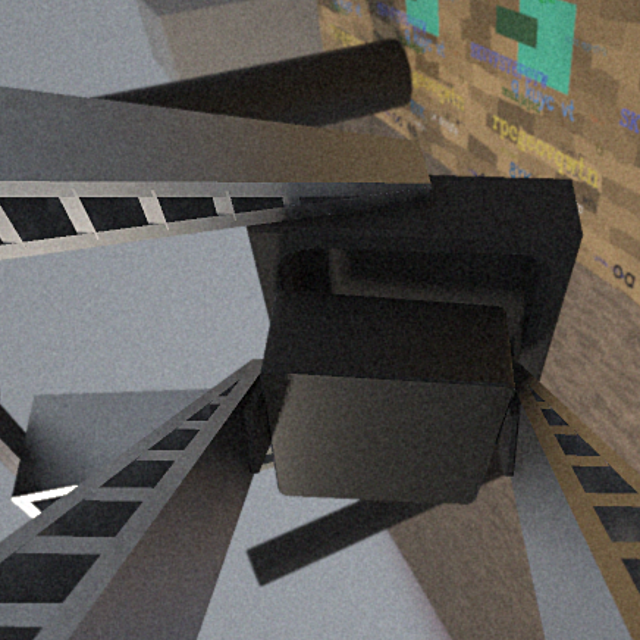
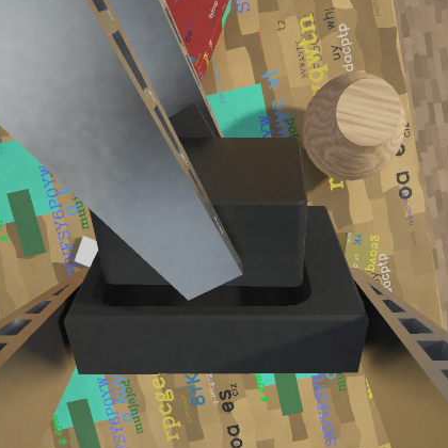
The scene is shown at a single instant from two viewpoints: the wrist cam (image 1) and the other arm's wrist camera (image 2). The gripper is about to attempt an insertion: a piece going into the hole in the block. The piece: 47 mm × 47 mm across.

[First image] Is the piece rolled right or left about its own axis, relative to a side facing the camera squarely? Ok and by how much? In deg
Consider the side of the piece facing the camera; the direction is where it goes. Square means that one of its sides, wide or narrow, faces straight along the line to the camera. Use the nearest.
right, 1.9°
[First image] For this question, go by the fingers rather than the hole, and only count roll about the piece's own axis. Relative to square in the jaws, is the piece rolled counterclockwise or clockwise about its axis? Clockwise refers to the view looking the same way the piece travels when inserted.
clockwise
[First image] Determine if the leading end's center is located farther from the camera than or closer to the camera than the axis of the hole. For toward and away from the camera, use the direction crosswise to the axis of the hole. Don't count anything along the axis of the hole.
farther
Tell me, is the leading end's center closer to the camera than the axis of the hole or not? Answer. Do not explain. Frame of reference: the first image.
no
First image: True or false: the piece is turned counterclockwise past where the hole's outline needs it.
False
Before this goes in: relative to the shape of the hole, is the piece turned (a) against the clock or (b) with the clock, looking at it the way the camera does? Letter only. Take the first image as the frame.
b
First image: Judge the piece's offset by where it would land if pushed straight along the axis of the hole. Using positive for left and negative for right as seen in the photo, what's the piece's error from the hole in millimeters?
+6.1 mm
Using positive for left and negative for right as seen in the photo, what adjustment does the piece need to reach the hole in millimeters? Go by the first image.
-6.1 mm
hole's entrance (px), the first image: [413, 344]
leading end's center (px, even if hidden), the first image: [386, 371]
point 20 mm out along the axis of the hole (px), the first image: [412, 415]
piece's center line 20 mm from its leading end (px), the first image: [383, 444]
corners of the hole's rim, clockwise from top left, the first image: [284, 255], [545, 262], [509, 410], [313, 405]
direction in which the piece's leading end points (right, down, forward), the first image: [0.00, -0.81, 0.59]
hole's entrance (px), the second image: [206, 249]
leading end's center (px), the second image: [213, 240]
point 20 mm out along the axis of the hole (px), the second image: [203, 184]
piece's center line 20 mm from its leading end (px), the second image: [208, 168]
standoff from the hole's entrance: 6.4 mm
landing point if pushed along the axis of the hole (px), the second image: [213, 260]
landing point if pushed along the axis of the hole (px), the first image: [387, 349]
